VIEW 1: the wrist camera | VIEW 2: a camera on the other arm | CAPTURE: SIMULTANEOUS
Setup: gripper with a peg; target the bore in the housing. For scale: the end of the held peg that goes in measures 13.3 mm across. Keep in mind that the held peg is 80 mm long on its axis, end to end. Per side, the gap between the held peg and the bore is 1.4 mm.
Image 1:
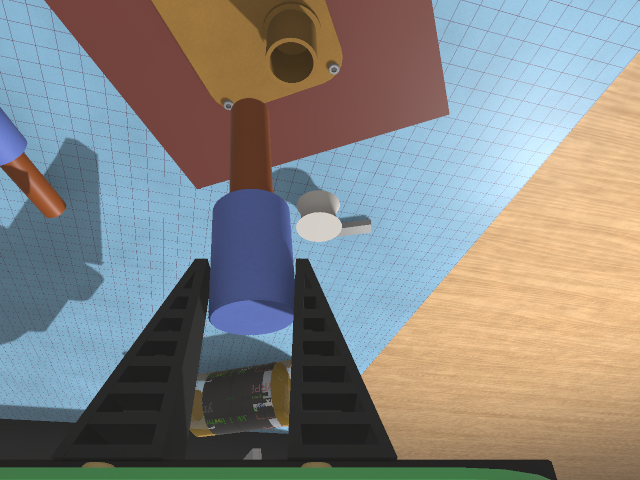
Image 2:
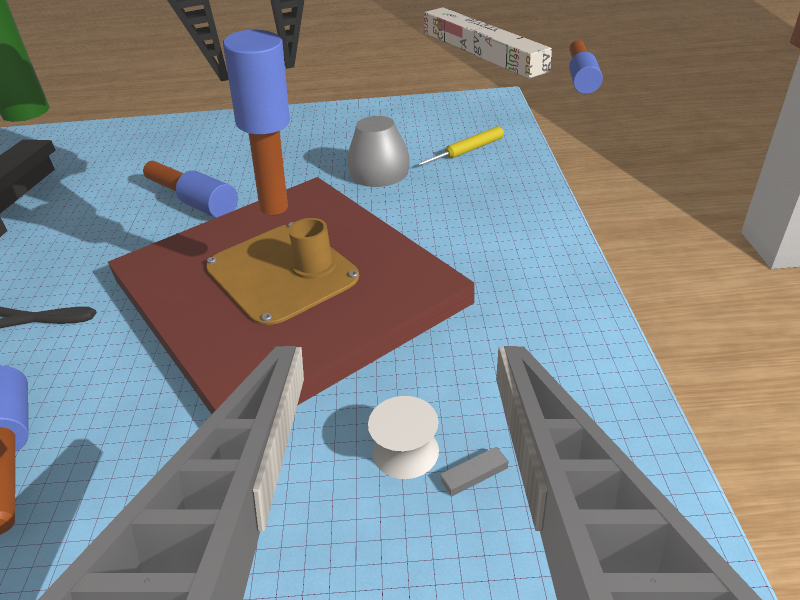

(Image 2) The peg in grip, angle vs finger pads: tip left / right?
left
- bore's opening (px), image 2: (307, 228)
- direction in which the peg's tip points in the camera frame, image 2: [-0.03, 0.73, 0.69]
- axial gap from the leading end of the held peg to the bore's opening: 18 mm
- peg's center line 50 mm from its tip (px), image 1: (251, 224)
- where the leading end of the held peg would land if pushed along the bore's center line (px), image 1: (253, 80)
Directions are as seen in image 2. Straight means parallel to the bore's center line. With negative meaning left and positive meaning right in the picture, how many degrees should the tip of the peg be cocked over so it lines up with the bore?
4.2°
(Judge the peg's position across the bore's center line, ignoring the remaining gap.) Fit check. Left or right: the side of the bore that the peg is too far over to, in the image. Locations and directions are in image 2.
Left
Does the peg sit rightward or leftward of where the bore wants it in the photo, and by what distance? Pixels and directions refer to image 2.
Leftward, 14 mm
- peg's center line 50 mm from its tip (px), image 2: (261, 111)
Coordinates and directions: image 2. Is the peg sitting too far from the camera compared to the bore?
No
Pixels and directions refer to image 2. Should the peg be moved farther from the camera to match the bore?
Yes
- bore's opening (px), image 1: (291, 63)
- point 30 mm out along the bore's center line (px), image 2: (298, 175)
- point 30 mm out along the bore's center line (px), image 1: (290, 113)
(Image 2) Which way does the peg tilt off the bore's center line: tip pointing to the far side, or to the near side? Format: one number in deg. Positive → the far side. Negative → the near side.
4.8
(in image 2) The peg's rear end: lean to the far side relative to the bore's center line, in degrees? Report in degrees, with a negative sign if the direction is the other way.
-4.8
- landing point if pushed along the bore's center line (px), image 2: (280, 241)
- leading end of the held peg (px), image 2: (274, 209)
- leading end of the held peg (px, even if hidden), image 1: (249, 109)
